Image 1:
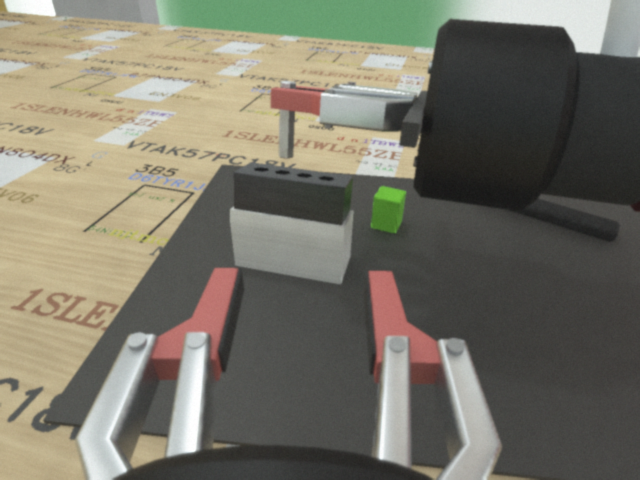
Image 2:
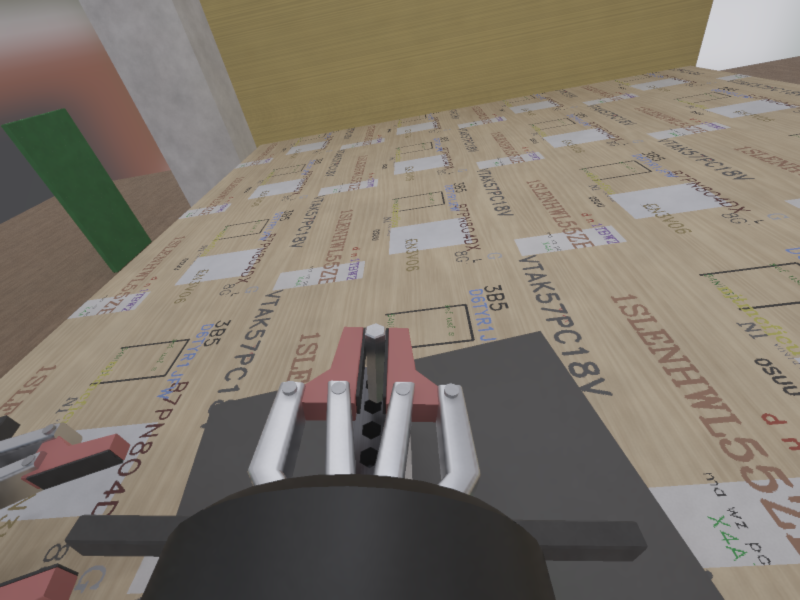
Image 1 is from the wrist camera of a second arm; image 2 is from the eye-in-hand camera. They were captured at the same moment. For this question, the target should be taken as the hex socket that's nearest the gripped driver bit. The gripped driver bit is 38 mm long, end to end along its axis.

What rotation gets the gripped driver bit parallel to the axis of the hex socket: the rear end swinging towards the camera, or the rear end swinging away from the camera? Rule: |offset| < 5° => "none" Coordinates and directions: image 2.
none
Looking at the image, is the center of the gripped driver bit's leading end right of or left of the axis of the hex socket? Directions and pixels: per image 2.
right
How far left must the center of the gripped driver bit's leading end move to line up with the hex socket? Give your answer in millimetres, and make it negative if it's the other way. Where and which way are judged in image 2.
+2
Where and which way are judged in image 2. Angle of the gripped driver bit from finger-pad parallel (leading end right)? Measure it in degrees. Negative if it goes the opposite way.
+1
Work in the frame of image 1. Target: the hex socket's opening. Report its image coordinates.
[282, 172]
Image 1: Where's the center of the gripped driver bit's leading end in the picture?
[285, 156]
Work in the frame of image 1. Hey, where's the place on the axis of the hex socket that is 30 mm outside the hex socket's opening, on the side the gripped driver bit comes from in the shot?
[284, 114]
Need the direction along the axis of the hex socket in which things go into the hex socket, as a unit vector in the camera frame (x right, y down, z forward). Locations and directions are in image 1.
[-0.08, 0.91, 0.41]
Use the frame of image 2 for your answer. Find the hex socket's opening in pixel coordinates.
[372, 405]
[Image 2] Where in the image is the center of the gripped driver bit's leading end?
[377, 395]
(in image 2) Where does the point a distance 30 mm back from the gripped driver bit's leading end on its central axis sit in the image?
[375, 345]
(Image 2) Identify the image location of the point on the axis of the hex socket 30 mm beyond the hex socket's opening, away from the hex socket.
[371, 358]
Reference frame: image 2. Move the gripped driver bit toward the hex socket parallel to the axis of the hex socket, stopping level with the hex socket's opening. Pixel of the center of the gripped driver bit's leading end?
[377, 407]
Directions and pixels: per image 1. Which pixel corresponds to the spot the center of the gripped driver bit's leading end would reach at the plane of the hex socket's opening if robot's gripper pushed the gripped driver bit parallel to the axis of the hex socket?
[285, 171]
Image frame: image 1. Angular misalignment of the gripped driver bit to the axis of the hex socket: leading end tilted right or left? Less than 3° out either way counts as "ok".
ok
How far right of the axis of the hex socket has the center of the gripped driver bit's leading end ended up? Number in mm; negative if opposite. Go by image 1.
+1
